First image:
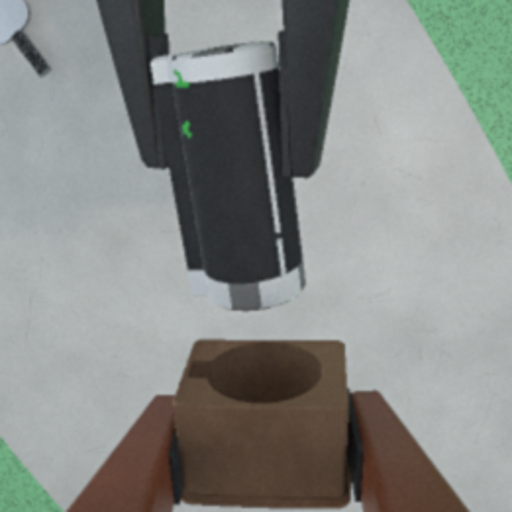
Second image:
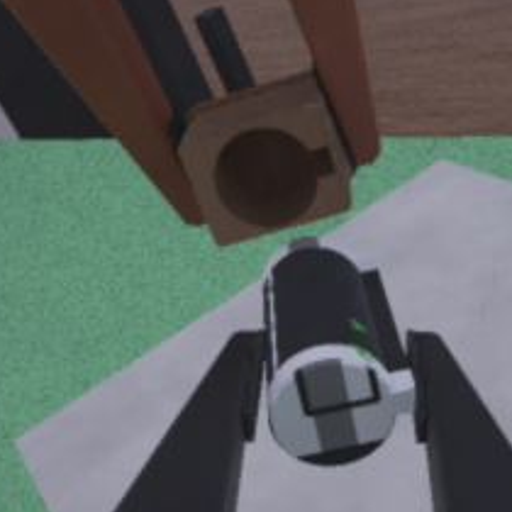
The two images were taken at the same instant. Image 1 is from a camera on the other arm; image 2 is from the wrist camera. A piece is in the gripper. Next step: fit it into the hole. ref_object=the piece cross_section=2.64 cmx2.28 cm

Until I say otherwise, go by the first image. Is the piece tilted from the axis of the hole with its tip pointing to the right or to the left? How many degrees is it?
right, 5°

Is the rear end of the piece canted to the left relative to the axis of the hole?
yes

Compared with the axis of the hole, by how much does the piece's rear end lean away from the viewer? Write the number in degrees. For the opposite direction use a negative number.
1

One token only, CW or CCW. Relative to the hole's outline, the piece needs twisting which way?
CCW

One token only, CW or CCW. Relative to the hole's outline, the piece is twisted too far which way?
CW

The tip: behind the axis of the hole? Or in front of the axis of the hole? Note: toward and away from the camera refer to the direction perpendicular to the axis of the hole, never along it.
behind

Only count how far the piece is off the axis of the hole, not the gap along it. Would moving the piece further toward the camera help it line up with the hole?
Yes

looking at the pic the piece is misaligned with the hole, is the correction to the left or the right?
to the right

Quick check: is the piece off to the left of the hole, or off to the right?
It's off to the left.
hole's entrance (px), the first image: (264, 370)
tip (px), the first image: (257, 290)
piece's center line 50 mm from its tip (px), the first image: (225, 75)
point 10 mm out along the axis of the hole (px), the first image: (262, 327)
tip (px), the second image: (312, 280)
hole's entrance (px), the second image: (266, 178)
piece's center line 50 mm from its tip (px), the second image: (330, 398)
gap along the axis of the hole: 6.8 mm
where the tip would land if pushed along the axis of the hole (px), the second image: (312, 267)
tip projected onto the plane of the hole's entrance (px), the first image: (258, 316)

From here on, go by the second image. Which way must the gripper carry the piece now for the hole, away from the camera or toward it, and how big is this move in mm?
Toward the camera, 20.5 mm.

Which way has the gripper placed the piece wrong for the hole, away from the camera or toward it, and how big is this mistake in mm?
Away from the camera, 20.5 mm.
